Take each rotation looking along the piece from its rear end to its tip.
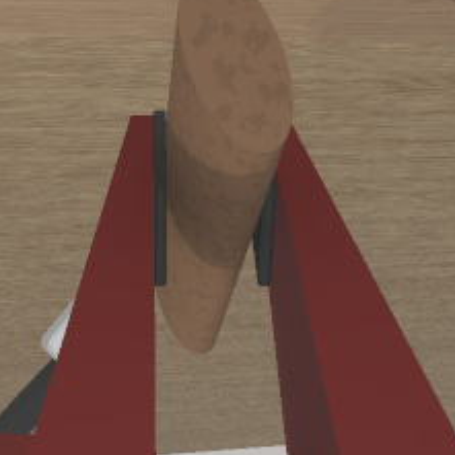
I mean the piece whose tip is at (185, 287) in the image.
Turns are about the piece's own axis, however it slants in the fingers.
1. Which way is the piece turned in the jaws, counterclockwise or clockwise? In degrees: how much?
15° counterclockwise
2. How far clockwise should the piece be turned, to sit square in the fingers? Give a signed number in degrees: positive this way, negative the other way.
15
